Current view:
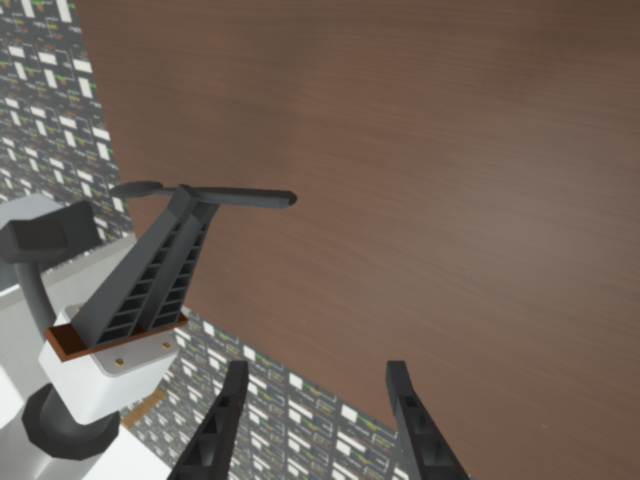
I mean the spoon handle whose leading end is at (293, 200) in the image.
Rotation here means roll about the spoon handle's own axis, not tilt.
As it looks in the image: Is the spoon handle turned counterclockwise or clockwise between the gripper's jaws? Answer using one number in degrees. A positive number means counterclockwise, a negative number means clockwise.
25.8
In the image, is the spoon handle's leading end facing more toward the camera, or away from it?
Toward
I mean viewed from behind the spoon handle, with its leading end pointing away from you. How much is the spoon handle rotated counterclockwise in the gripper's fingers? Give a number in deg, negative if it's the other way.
-25.8
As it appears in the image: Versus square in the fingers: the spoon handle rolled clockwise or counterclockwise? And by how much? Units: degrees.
Counterclockwise, 25.8°
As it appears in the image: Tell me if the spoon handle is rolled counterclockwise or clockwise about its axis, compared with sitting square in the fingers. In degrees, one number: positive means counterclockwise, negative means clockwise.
25.8
